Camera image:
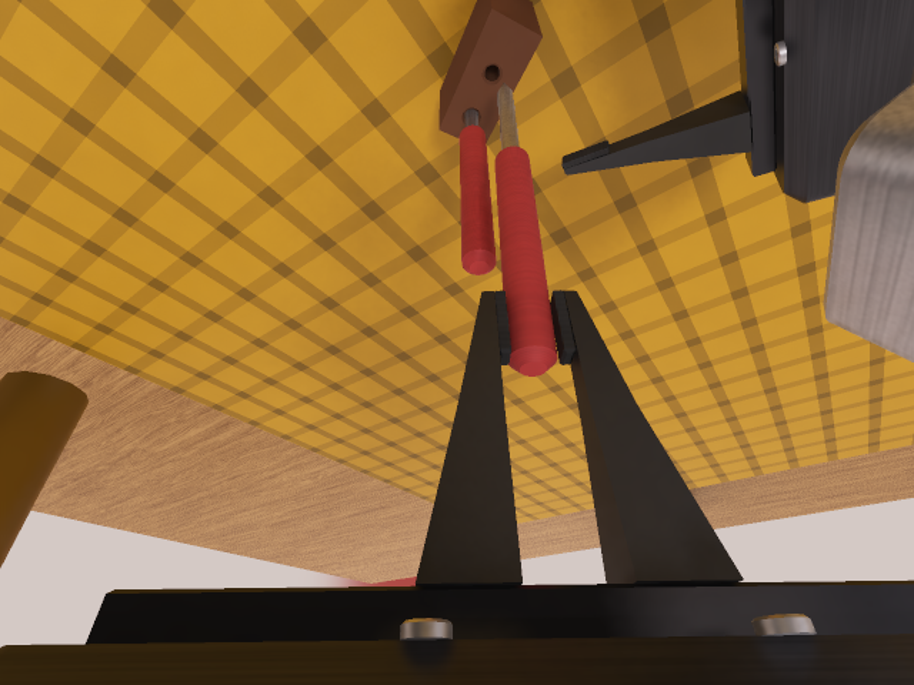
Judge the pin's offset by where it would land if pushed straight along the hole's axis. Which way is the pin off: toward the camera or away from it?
Toward the camera, 1.8 mm.

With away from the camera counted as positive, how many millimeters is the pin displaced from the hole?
-1.8 mm

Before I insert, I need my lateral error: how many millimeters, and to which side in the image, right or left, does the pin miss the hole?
3.2 mm, right

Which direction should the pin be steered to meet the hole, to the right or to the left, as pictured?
It should be steered to the left.
